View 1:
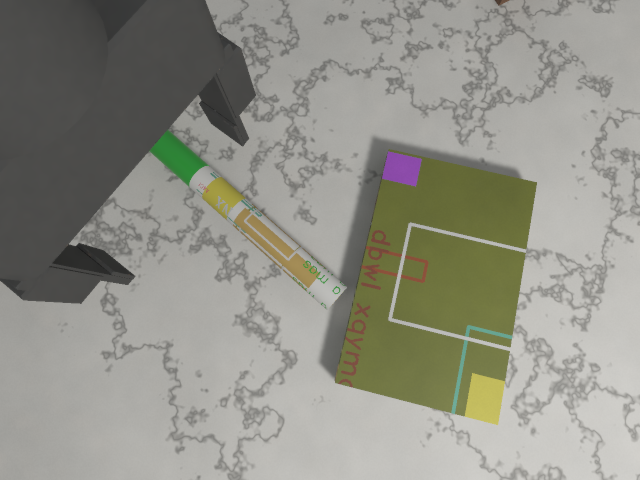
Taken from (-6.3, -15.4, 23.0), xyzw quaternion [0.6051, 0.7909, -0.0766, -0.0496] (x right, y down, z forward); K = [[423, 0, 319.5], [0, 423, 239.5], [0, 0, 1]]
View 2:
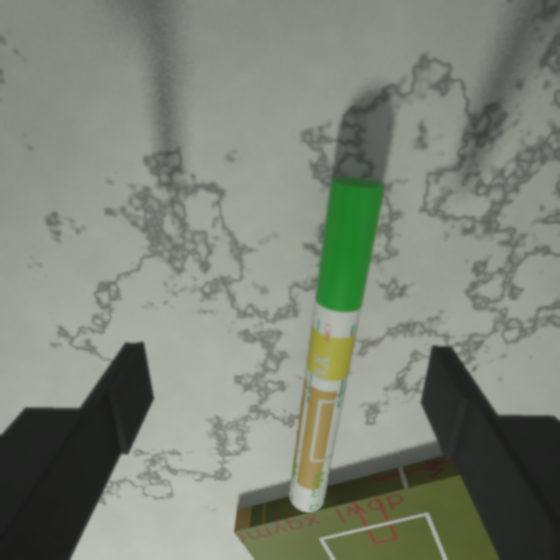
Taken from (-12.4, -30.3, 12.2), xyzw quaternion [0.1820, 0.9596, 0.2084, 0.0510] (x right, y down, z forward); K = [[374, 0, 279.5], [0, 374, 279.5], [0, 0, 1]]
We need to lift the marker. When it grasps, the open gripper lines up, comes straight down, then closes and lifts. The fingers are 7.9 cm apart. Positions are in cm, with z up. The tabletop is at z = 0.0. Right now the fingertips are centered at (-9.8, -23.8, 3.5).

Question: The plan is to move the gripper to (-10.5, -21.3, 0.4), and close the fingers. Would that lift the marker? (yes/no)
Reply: yes

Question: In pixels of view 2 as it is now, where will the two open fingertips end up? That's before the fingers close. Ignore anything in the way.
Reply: (224, 363) and (428, 366)
